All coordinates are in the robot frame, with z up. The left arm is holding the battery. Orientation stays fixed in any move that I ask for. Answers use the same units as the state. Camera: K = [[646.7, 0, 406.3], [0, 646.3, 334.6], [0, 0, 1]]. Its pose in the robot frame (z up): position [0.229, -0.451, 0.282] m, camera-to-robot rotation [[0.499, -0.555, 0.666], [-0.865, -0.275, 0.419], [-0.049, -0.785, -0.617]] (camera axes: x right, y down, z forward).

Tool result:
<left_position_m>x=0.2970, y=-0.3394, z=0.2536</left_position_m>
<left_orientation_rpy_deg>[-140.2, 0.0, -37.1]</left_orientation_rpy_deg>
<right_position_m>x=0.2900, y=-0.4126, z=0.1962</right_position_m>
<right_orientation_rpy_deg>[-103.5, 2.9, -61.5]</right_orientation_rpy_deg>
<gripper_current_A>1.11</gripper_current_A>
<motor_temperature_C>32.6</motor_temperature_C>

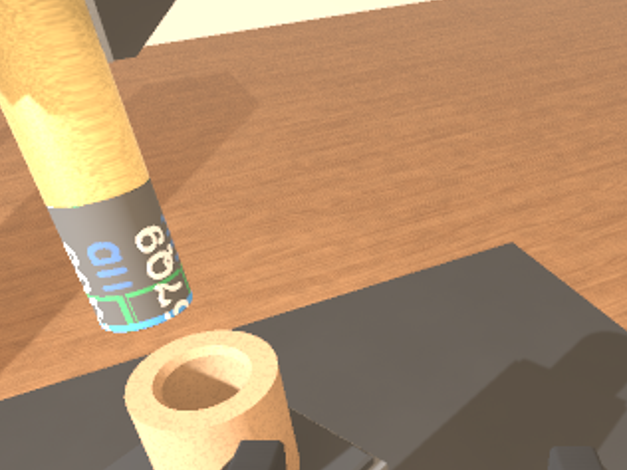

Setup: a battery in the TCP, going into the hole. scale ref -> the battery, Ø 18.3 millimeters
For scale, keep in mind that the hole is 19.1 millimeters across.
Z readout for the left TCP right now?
0.2536 m

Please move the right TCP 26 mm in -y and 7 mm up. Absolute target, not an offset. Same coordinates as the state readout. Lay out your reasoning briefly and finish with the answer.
Now at x=0.2900, y=-0.4126, z=0.1962
Move by x=0.0000, y=-0.0260, z=0.0070
x: 0.2900 + 0.0000 = 0.2900
y: -0.4126 - 0.0260 = -0.4386
z: 0.1962 + 0.0070 = 0.2032
Answer: x=0.2900, y=-0.4386, z=0.2032
